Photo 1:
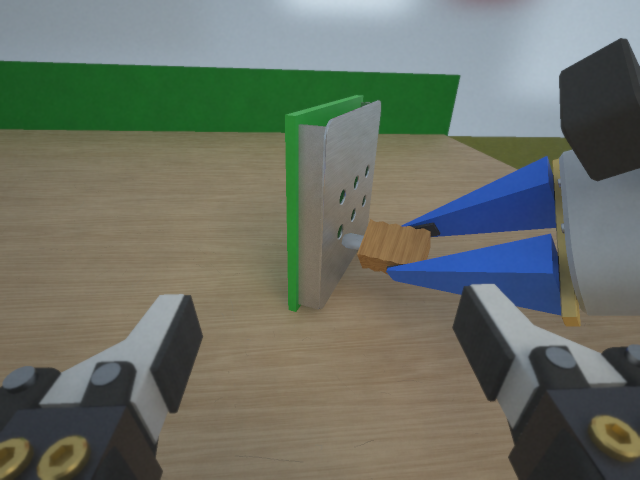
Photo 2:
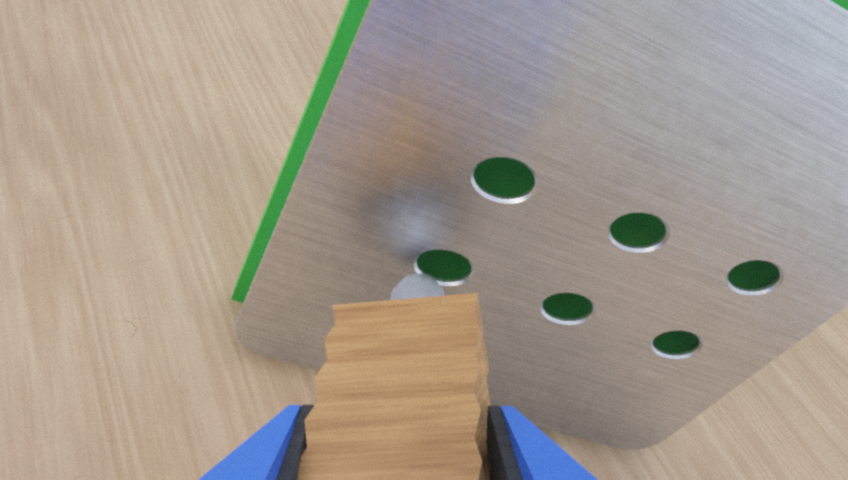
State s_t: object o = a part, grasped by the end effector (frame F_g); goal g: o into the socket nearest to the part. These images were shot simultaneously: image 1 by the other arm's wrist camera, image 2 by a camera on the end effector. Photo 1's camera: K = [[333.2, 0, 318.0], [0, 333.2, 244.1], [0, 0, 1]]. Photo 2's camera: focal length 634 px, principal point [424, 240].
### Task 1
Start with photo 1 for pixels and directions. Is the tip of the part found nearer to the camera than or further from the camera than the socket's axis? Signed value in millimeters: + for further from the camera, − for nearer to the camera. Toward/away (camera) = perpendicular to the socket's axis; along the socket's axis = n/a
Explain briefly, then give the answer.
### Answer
Photo 1: tip at [343, 239], socket at [340, 231]
Photo 2: tip at [418, 283], socket at [444, 268]
Let g be the gap along the axis, d the offset away from photo 1's camera, and s the offset downward in photo 1
s ≈ 5.5 mm
In photo 1 it looks 3.9 mm out along the axis: 0.97 g + 0.26 d = 3.9
In photo 2 it looks -6.7 mm across the axis (right is positive): 0.54 d - 0.84 s = -6.7
Solving: g = 5.1 mm, d = -3.9 mm
Answer: -3.9

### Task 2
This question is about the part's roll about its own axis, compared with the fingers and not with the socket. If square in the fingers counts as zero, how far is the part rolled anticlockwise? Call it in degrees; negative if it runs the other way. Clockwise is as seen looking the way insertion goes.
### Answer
11

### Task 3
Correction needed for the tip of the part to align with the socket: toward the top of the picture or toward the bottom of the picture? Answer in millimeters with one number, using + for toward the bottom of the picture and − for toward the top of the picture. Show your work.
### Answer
Tip at [343, 239], socket at [340, 231]
Gap along the axis ≈ 5.0 mm
Pushed straight in, it lands at [337, 238]
Its miss has a component of 6.7 px toward the bottom of the picture
Scale that way ≈ 1.22 px/mm
Offset = 6.7 / 1.22 = 5.5 mm
Answer: -5.5

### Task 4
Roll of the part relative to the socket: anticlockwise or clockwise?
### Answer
anticlockwise

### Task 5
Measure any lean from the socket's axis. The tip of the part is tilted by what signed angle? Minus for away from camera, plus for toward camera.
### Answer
-6°

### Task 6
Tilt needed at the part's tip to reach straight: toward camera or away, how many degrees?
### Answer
Toward, 6°
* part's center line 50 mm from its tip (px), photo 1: [405, 252]
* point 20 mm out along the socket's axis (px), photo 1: [363, 236]
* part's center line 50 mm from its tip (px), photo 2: [403, 456]
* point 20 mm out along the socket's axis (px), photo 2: [447, 328]
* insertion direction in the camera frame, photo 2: [-0.02, -0.67, 0.74]
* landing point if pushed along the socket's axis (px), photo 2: [418, 269]
